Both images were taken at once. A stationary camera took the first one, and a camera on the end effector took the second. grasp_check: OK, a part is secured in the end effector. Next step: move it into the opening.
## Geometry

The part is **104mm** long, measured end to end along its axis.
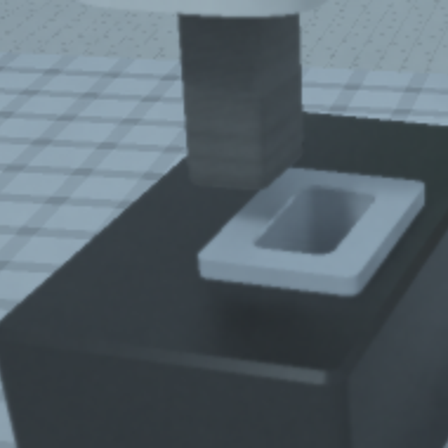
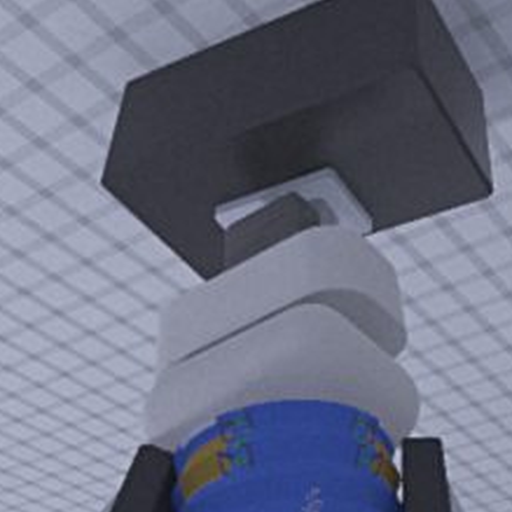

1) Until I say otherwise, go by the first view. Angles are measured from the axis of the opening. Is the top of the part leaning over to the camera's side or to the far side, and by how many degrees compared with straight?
To the far side, 7 degrees.
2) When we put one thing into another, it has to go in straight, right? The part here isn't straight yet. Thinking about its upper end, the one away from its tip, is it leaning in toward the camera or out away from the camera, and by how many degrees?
Out away from the camera, 7 degrees.
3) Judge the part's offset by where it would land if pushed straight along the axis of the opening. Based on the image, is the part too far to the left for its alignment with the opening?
Yes
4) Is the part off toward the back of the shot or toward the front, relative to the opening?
Toward the back
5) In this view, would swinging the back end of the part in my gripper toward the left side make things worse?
No
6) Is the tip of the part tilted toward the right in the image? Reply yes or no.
no
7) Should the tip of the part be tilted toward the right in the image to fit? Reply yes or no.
yes
